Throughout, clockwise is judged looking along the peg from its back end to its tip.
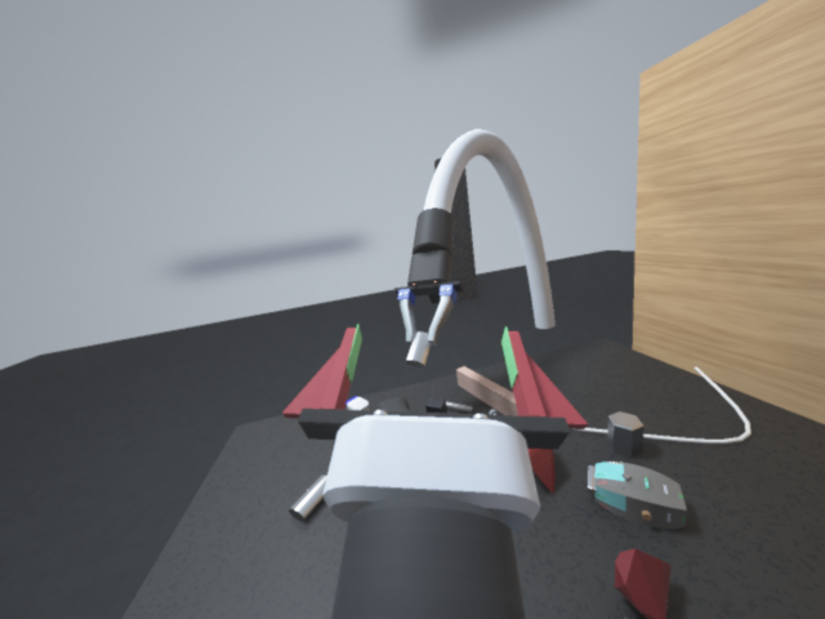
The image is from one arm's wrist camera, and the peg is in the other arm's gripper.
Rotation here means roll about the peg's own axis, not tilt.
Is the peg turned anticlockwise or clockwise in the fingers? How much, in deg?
Anticlockwise, 23°
